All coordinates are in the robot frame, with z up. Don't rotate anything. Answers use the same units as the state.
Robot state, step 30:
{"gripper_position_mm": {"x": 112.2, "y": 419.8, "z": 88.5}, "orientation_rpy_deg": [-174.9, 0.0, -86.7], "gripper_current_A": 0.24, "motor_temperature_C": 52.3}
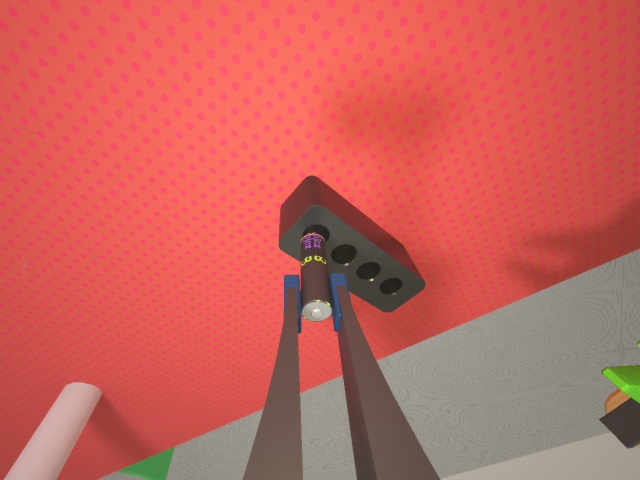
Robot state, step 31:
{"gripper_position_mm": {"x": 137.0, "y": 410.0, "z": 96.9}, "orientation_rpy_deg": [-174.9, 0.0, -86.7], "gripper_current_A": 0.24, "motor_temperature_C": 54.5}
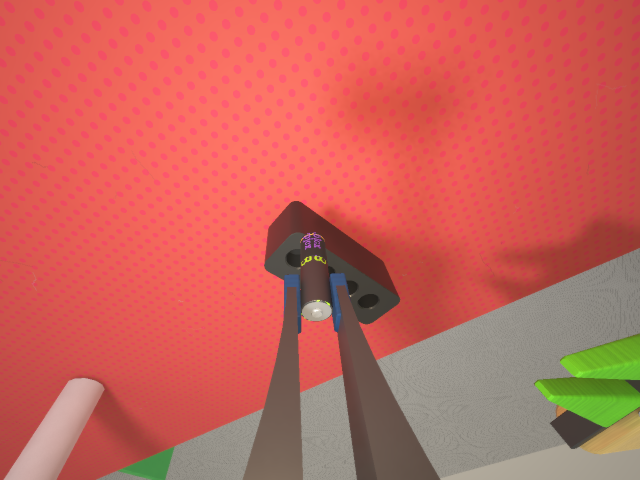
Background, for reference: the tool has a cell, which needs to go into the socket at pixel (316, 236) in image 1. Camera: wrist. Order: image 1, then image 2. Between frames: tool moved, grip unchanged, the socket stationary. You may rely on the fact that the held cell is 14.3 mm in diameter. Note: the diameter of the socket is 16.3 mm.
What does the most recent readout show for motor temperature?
54.5 C
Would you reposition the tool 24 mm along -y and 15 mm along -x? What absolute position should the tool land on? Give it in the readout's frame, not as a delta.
{"x": 122.0, "y": 386.0, "z": 96.9}
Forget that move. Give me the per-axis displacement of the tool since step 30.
{"x": 24.8, "y": -9.8, "z": 8.4}
